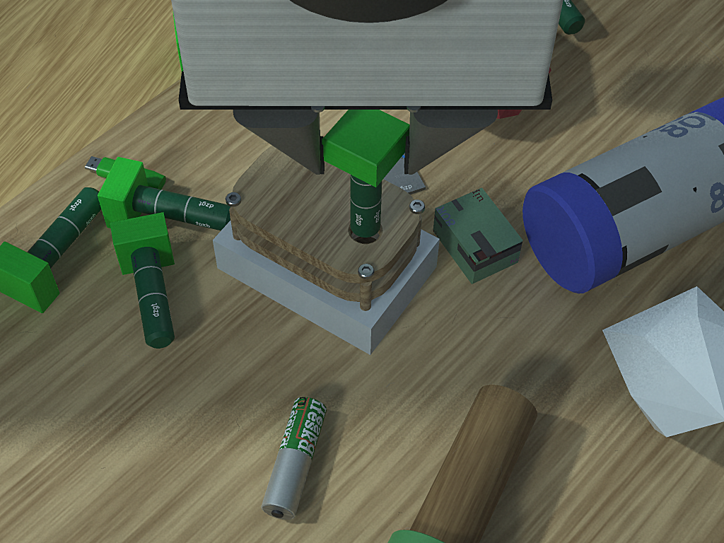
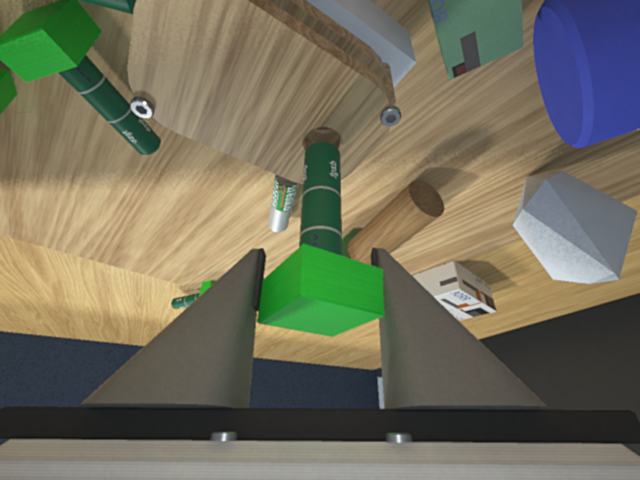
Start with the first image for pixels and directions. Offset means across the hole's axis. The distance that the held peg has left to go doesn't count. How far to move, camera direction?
1 mm away from the camera.
